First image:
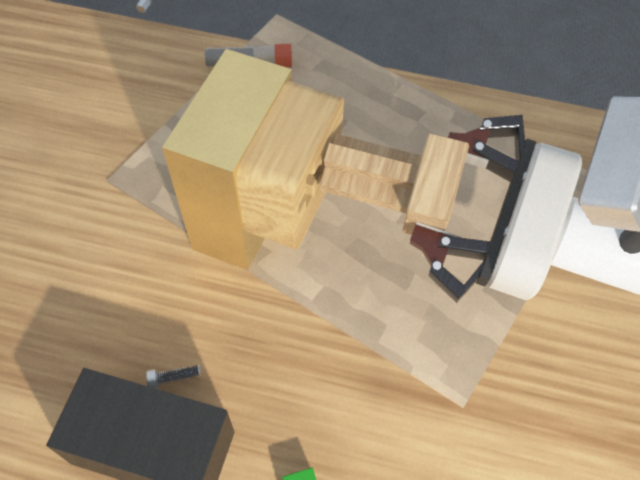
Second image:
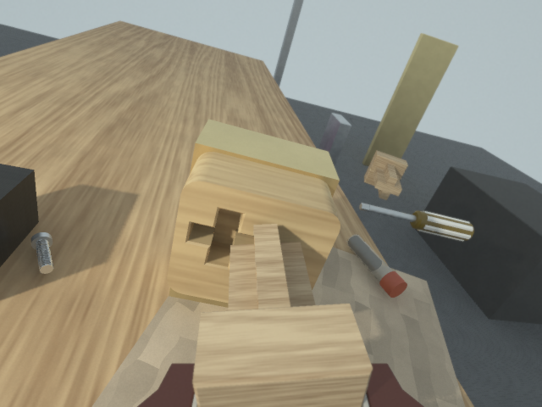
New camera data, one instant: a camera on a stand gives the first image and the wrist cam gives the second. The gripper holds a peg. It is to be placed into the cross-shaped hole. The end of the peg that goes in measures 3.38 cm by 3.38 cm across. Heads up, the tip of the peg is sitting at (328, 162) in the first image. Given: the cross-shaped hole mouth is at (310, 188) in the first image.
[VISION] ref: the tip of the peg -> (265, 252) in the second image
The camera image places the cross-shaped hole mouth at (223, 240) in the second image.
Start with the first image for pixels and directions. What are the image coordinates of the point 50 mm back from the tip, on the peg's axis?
(408, 183)
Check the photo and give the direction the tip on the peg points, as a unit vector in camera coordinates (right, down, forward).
[-0.96, -0.26, 0.13]
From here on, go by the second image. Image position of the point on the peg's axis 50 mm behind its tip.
(274, 341)
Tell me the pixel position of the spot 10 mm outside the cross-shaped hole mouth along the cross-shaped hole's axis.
(221, 253)
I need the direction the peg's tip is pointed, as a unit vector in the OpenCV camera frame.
[-0.08, -0.53, 0.84]
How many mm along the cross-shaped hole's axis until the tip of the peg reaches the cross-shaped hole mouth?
3 mm
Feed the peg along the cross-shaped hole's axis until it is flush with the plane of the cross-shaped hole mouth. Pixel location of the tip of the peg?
(265, 248)
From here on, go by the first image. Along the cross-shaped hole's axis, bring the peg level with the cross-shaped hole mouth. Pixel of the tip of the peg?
(323, 160)
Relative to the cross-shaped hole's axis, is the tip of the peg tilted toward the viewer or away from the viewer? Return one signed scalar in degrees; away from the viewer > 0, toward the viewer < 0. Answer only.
-3
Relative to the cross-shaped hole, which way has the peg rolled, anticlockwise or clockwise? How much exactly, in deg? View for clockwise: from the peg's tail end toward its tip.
anticlockwise, 16°
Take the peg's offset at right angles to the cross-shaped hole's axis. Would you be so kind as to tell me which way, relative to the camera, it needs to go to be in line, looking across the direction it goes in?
Toward the camera
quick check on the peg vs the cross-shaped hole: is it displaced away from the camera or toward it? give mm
away from the camera, 11 mm
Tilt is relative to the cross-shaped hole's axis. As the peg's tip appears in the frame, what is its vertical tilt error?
Tip tilted down
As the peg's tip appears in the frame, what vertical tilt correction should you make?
Tip tilted up
